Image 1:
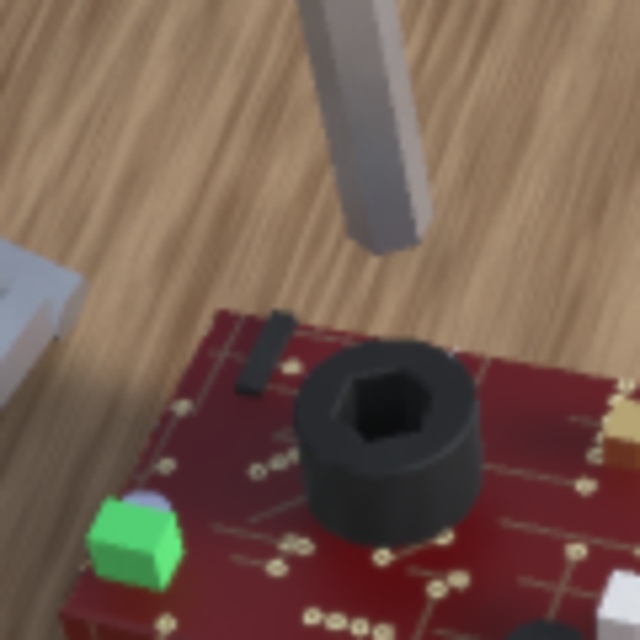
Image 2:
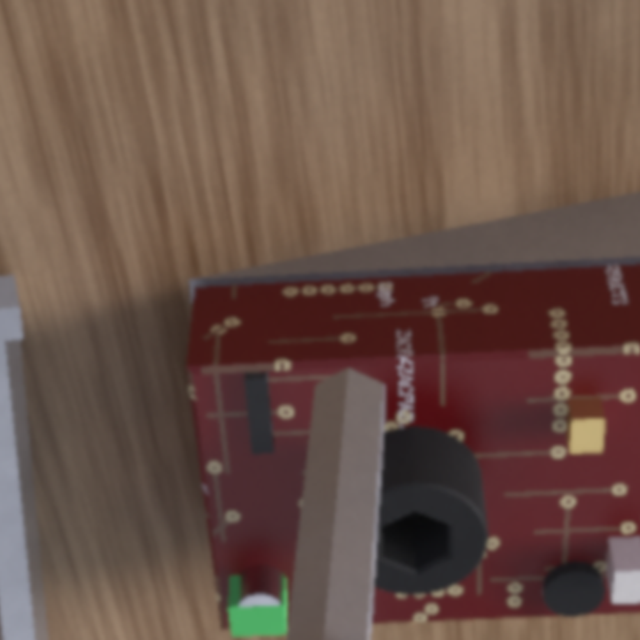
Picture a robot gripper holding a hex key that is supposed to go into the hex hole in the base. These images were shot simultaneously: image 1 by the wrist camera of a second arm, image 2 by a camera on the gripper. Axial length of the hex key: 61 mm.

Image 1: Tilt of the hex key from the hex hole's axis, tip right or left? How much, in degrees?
Right, 4°
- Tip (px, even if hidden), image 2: (350, 397)
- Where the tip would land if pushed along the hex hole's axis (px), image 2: (350, 395)
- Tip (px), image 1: (391, 229)
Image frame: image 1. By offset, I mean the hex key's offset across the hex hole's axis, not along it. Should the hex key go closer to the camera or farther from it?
Closer
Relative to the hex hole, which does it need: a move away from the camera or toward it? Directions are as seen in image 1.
toward
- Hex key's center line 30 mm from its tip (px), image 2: (333, 587)
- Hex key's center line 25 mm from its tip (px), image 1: (351, 30)
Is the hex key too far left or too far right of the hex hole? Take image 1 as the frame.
right
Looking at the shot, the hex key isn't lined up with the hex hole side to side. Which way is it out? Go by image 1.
Right
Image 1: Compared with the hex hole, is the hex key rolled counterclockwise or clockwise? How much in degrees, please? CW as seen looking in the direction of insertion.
0°
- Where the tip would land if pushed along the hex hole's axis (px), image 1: (391, 232)
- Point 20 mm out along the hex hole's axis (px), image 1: (366, 248)
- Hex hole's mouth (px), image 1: (383, 402)
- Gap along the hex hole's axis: 0.4 mm
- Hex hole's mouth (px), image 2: (415, 542)
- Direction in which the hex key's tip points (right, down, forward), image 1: [0.31, 0.56, 0.77]
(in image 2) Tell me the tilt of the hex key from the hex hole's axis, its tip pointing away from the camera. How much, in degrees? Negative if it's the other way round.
-1
